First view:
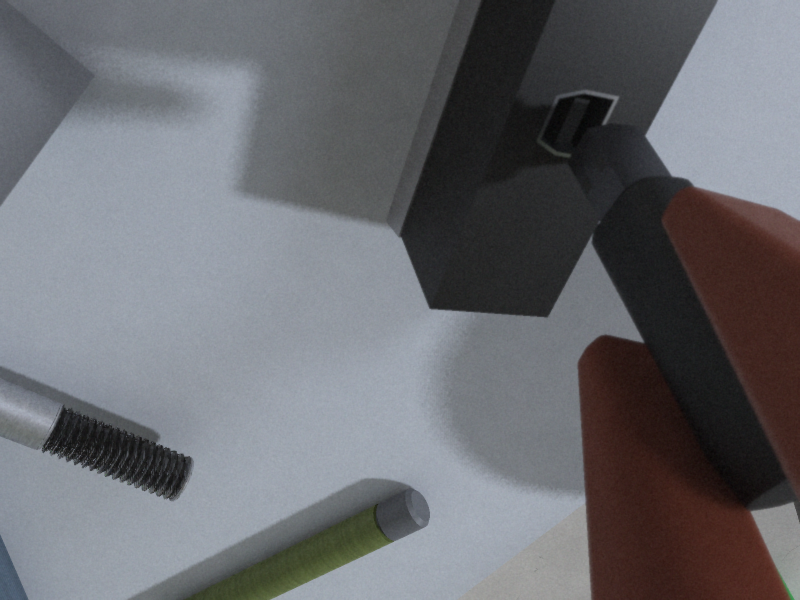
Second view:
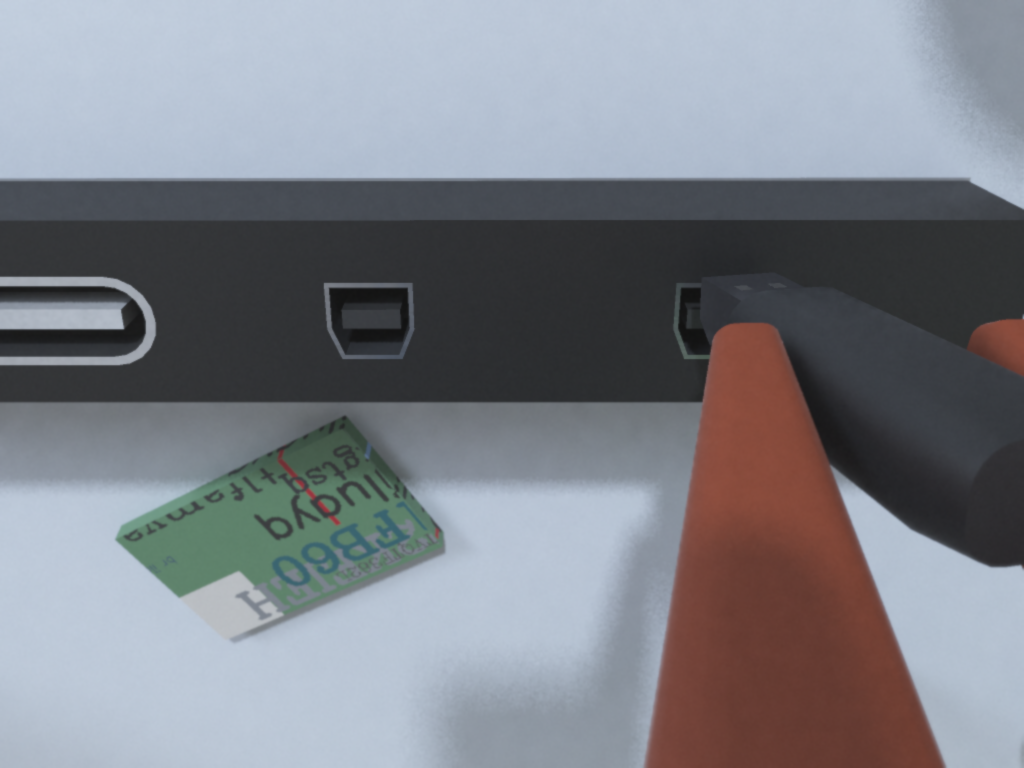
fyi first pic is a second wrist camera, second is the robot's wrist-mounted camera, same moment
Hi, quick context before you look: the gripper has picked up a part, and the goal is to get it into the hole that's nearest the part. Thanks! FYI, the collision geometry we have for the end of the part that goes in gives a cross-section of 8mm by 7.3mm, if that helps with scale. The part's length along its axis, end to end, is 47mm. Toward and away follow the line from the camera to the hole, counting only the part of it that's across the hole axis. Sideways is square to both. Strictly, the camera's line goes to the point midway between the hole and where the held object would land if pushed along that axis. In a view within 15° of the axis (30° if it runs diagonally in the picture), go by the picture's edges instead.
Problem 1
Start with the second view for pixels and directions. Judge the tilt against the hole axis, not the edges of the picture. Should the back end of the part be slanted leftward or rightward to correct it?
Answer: It should be slanted leftward.
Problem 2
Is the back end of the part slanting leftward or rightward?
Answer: It slants rightward.
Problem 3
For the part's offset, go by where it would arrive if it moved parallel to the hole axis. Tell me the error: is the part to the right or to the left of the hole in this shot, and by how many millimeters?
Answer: To the right, 2.3 millimeters
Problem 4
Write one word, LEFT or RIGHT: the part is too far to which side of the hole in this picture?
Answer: RIGHT
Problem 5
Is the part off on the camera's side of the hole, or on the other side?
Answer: the camera's side
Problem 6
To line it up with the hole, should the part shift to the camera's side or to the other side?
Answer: the other side
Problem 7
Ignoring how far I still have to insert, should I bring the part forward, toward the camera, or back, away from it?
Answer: I should bring it back.
